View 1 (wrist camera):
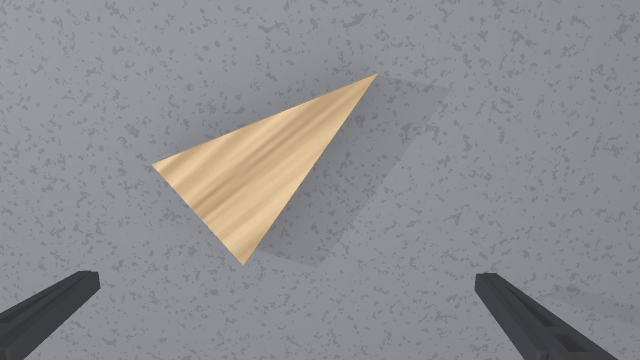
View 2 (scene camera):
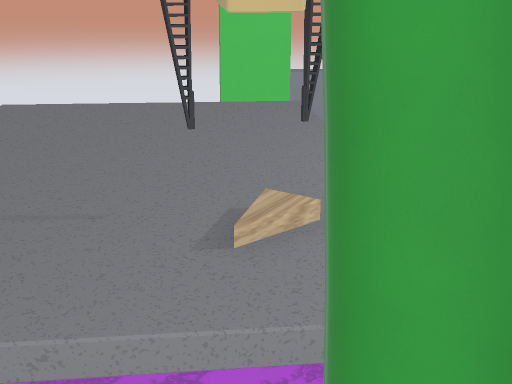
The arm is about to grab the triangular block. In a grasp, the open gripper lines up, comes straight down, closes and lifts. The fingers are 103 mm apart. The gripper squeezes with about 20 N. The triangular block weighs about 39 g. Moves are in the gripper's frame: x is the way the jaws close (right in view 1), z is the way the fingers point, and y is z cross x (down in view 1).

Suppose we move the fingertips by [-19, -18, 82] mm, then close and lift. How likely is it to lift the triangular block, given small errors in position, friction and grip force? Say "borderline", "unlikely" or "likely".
borderline

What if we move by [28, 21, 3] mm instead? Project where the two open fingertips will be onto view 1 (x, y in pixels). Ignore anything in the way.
[209, 340] and [561, 342]
